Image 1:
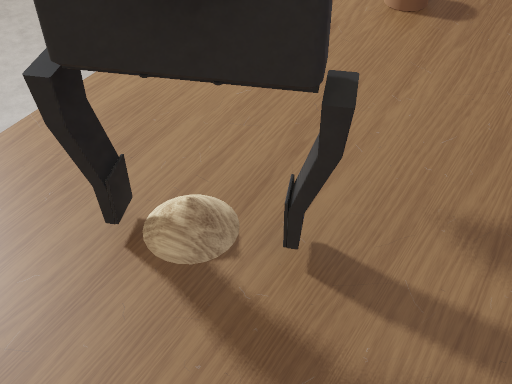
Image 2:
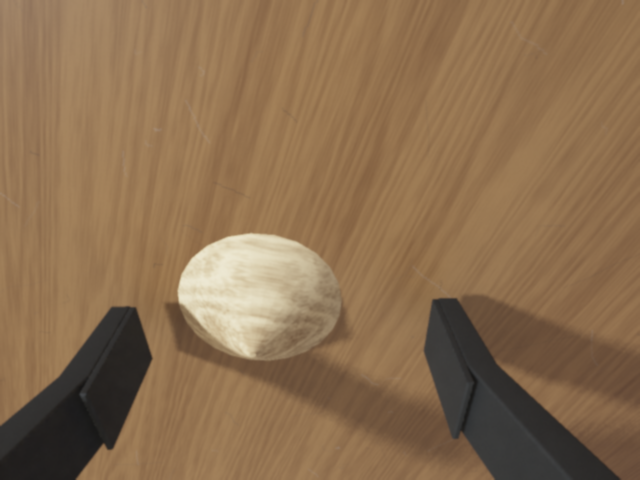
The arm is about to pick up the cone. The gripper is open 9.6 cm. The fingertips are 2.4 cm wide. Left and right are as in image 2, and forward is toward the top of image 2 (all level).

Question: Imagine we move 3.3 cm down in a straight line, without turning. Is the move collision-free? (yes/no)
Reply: no
